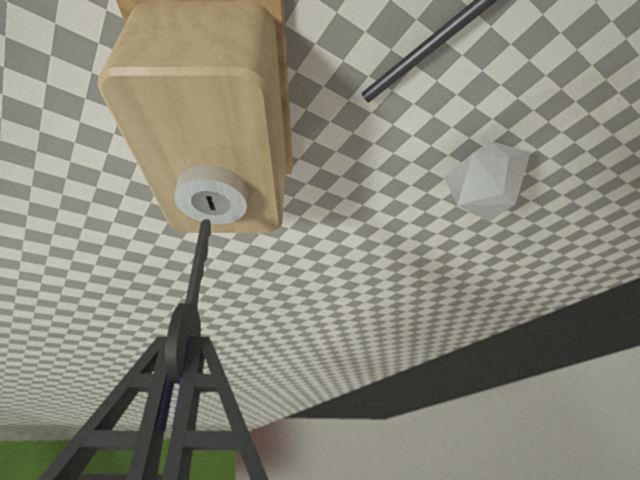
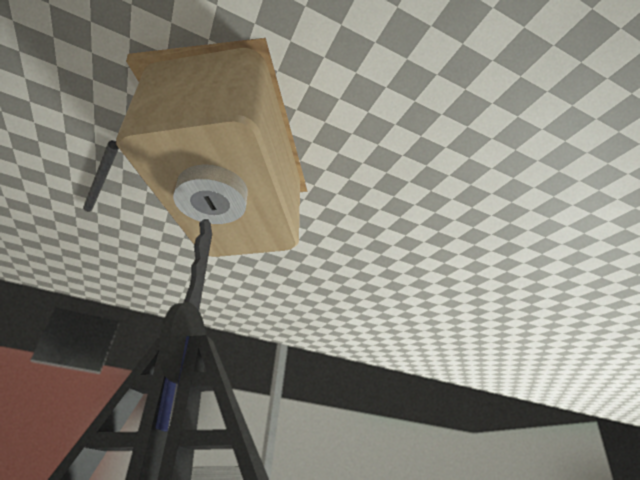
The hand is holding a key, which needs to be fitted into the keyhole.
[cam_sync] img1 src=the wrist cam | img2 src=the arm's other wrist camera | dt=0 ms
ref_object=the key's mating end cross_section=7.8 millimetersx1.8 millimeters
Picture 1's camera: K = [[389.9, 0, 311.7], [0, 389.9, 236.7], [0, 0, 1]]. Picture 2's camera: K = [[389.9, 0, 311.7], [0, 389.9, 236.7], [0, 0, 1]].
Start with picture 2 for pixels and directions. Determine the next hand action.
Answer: It's lined up and straight, so guide it straight in.
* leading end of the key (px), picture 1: (207, 221)
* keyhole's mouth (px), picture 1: (210, 203)
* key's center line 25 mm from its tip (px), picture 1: (195, 287)
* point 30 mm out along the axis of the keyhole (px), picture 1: (196, 279)
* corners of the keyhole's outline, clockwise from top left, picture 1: (205, 196), (211, 196), (216, 210), (210, 210)
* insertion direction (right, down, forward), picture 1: [0.00, -0.83, 0.56]
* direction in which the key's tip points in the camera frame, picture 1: [0.00, -0.83, 0.56]
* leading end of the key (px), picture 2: (206, 221)
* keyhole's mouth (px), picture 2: (210, 203)
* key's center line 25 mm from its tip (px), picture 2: (194, 287)
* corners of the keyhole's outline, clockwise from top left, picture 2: (203, 196), (208, 195), (217, 209), (211, 210)
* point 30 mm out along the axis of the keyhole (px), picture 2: (196, 279)
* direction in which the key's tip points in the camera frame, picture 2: [0.00, -0.83, 0.56]
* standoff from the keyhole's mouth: 7.8 mm
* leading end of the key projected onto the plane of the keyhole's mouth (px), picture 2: (210, 203)
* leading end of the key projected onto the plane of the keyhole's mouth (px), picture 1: (210, 203)
